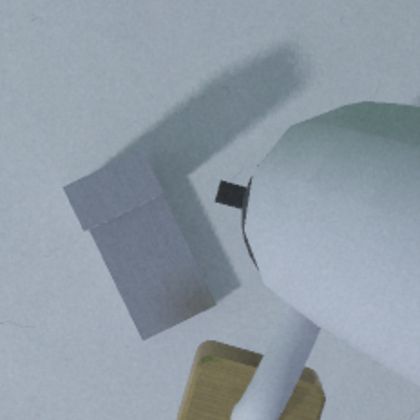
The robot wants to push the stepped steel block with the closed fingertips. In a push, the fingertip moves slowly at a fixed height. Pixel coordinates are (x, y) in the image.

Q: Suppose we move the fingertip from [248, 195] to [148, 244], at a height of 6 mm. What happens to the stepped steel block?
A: It slides, and turns clockwise by about 30° (seen from above).
